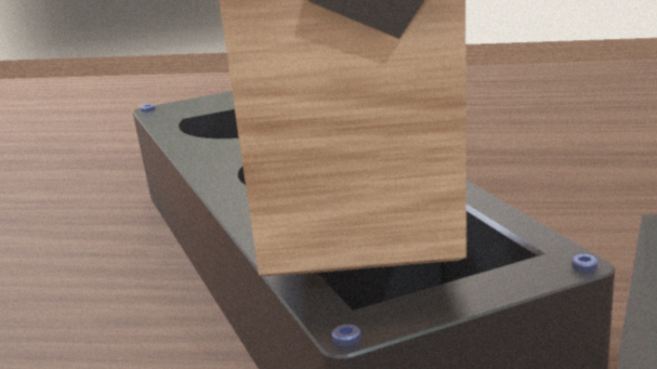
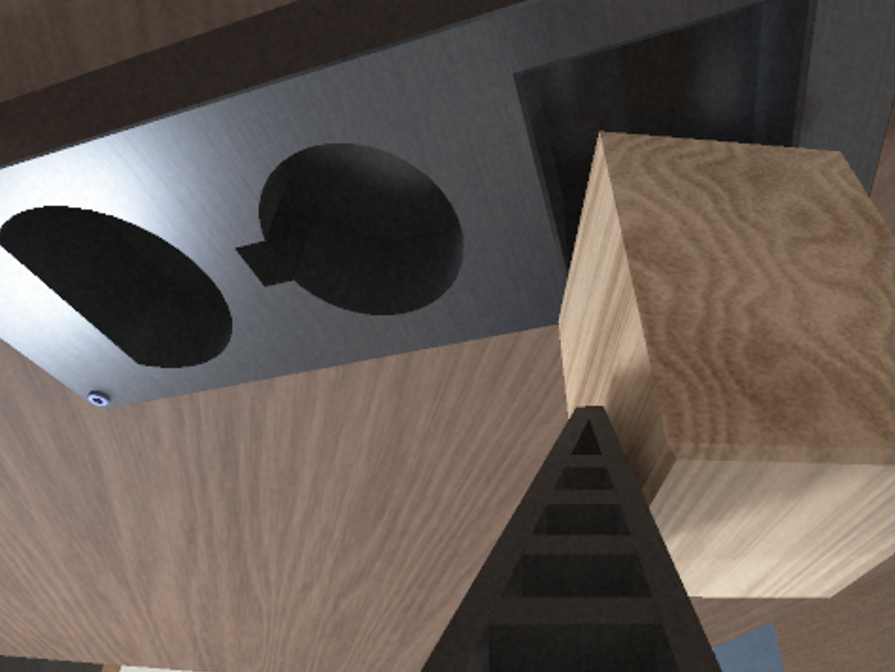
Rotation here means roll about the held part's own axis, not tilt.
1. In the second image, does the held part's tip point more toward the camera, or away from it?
away
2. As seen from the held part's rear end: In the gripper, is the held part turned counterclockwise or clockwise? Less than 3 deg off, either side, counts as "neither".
clockwise
